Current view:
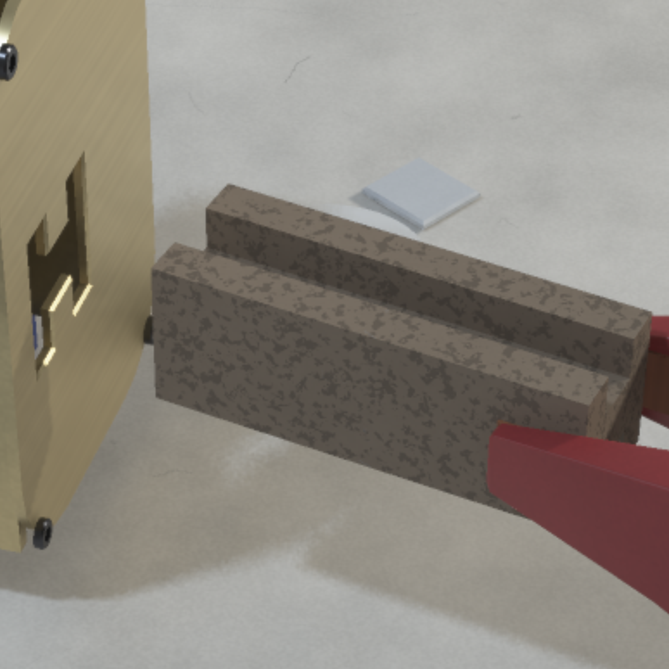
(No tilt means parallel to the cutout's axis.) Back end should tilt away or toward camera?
away
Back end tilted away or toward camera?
toward
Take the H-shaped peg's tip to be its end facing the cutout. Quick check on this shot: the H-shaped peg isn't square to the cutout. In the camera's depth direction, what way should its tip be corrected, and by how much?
Toward the camera, 8°
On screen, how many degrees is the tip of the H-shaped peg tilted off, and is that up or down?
7°, up
